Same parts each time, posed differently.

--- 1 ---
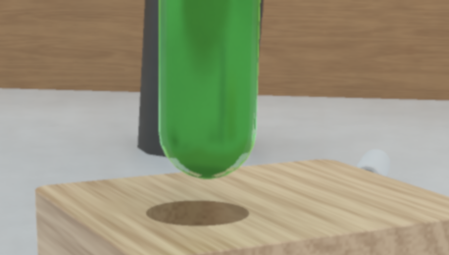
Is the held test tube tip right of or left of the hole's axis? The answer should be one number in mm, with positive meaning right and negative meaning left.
2.2
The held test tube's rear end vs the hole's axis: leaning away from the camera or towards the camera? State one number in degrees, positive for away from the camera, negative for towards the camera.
0
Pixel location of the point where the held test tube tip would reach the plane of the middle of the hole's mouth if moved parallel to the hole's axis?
(206, 214)

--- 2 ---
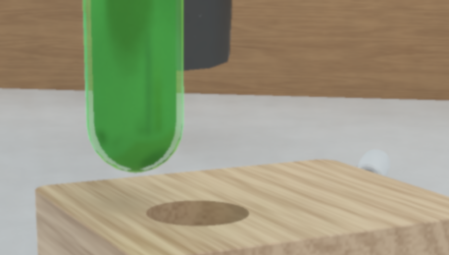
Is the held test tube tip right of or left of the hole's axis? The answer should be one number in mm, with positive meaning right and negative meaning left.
-14.4
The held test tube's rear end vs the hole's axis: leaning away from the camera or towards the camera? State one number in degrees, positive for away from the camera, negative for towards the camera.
0
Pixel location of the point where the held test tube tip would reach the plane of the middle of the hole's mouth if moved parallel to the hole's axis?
(136, 211)

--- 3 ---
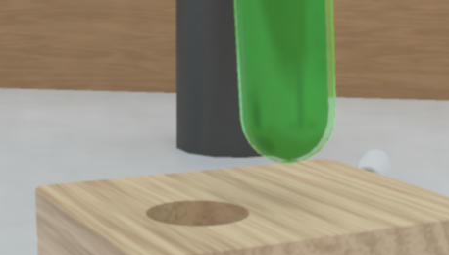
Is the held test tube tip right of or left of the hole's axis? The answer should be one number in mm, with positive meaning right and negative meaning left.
21.6
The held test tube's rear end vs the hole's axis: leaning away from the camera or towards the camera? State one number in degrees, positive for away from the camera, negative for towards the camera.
1
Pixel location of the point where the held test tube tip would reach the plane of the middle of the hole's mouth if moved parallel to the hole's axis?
(288, 209)

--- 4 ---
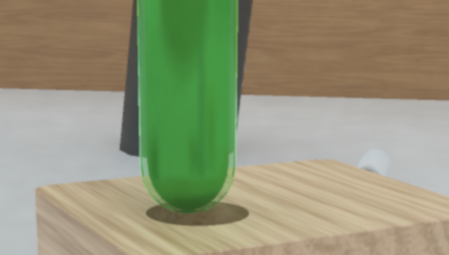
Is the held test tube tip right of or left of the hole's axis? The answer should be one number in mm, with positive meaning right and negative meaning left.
-2.2
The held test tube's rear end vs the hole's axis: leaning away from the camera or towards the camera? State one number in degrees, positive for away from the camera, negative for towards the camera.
0
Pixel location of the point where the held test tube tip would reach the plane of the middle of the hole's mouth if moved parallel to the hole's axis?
(188, 212)

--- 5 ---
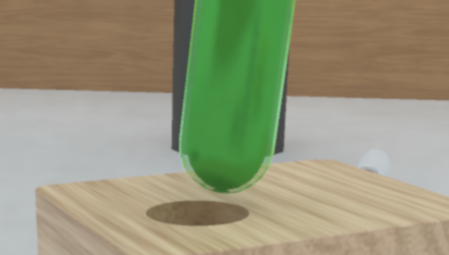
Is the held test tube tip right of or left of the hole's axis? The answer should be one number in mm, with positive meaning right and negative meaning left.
5.4
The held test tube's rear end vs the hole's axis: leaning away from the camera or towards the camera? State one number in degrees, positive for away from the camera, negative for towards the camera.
-1
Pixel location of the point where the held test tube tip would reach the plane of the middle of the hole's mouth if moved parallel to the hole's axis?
(220, 209)

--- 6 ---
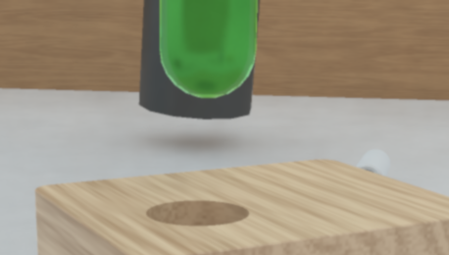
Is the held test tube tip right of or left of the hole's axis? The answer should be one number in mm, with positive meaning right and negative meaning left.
2.1
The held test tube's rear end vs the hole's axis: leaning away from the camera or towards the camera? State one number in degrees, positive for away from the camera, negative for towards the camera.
2
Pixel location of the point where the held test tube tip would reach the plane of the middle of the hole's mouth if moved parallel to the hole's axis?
(206, 206)
